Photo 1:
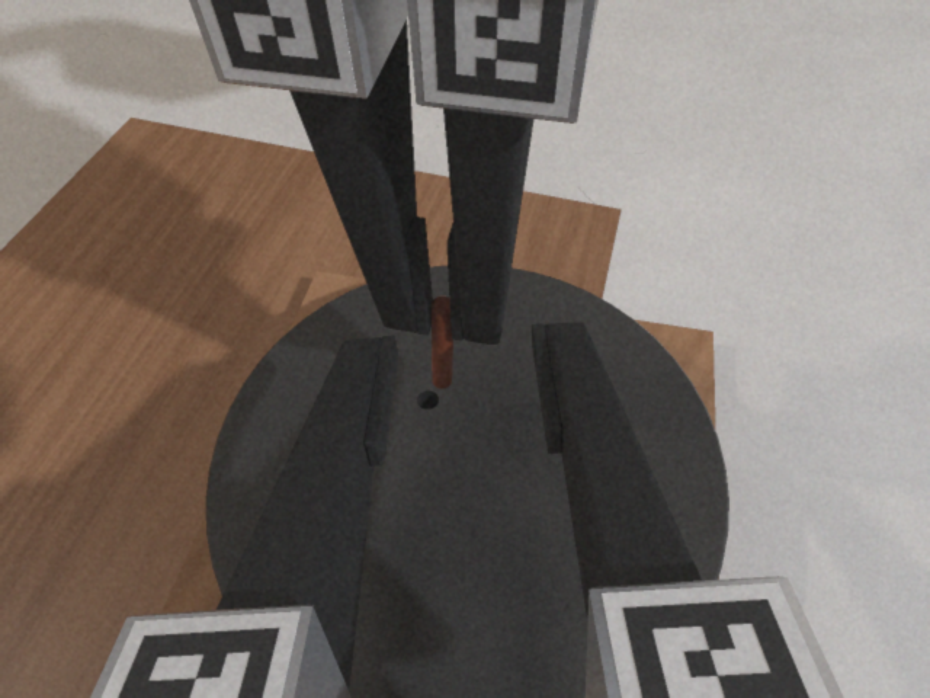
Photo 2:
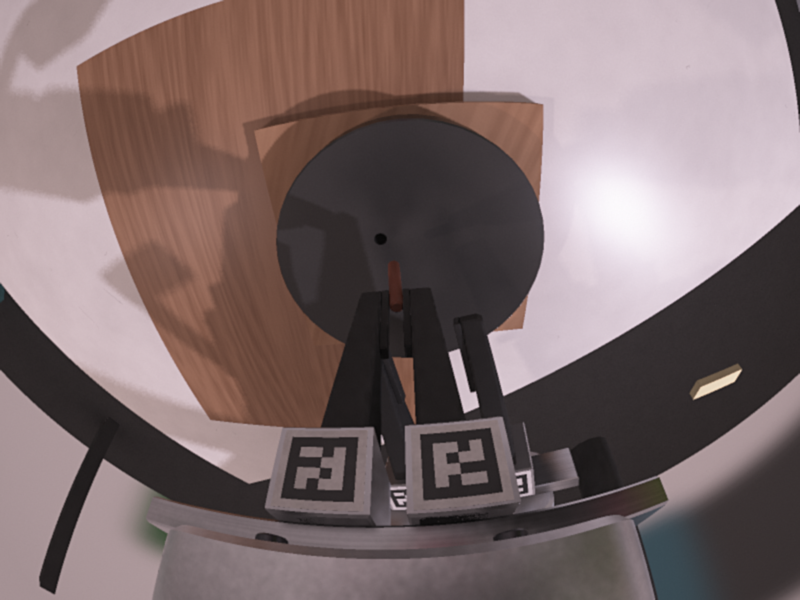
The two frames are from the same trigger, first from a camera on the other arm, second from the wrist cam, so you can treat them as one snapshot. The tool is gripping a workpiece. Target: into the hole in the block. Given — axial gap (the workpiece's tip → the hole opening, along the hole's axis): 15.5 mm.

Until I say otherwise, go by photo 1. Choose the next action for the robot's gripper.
Tilt the workpiece's rear end 3° left, pivoting on its tip. Move the workpiece 4 mm left and 5 mm away from the camera. Then slide it straight in.
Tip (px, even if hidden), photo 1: [442, 381]
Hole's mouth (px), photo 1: [427, 400]
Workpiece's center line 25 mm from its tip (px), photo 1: [442, 309]
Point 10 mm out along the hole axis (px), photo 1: [425, 377]
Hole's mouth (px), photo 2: [380, 239]
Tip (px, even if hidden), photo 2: [393, 265]
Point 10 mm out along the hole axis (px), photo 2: [379, 250]
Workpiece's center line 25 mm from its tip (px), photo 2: [396, 304]
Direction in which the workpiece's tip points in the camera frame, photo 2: [-0.05, -0.57, 0.82]
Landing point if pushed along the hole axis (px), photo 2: [393, 246]
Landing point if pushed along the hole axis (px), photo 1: [444, 416]
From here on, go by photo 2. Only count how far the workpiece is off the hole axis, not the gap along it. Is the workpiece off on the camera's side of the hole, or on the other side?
the other side
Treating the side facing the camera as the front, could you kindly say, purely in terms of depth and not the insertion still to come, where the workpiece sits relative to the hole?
Behind it
